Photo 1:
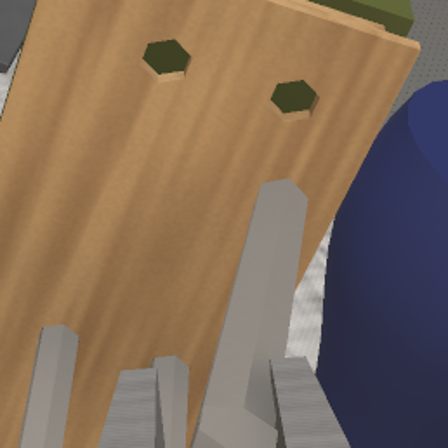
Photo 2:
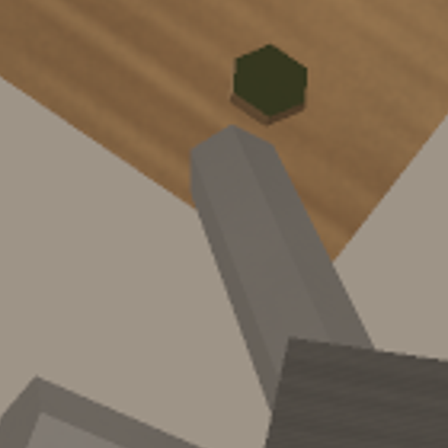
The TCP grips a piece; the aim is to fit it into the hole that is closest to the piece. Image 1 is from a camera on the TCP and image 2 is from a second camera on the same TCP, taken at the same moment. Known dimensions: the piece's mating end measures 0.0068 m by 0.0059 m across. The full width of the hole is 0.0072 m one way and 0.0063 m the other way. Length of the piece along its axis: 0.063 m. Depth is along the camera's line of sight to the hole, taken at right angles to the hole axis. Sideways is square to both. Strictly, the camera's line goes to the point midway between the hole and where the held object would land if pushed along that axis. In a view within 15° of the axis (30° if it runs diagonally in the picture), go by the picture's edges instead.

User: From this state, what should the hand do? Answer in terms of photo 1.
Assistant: Tilt the piece's rear end 5 degrees to the right and 17 degrees away from the viewer, pivoting on its leading end. Twist it 4 degrees clockwise, as seen from its rear end. Shift the piece 2 mm to the right. Then slide it straight in.
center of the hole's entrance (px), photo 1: [293, 101]
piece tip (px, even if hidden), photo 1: [280, 202]
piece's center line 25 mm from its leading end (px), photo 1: [263, 283]
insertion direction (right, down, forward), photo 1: [0.05, -0.56, 0.83]
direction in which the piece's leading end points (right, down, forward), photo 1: [0.16, -0.30, 0.94]
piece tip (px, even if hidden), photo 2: [231, 167]
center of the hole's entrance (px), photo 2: [268, 85]
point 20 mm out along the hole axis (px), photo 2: [227, 178]
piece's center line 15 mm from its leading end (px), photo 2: [265, 247]
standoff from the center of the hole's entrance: 24 mm
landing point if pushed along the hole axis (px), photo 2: [278, 58]
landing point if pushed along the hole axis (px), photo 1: [275, 99]
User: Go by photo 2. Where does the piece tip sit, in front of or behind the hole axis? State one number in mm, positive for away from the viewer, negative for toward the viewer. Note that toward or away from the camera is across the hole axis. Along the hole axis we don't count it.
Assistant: -2
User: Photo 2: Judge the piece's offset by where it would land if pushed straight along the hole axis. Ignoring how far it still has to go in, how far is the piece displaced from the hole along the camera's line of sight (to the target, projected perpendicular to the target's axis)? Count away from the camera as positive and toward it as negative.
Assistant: -2 mm
